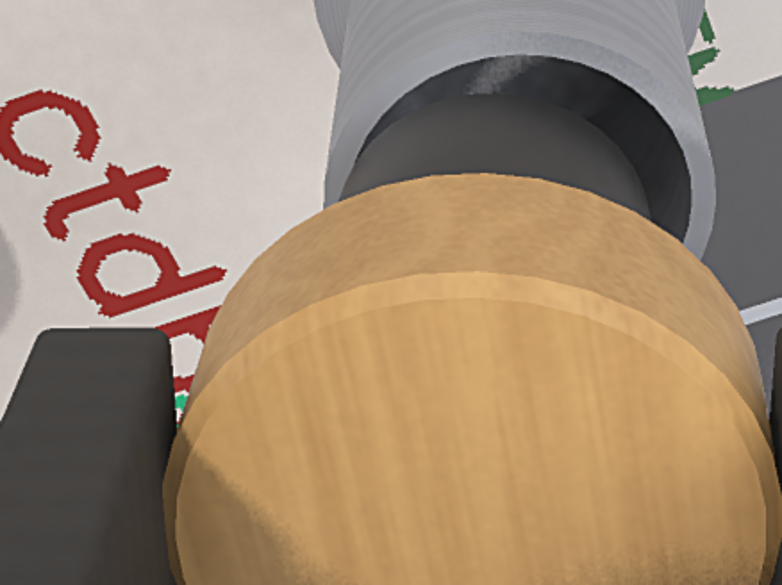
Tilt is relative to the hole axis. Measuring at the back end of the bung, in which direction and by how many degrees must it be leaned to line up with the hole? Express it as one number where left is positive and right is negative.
-3°
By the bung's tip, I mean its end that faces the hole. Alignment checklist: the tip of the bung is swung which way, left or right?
right
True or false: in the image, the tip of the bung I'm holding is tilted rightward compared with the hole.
True
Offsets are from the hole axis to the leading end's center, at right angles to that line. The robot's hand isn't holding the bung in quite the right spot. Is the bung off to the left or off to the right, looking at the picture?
It's off to the left.
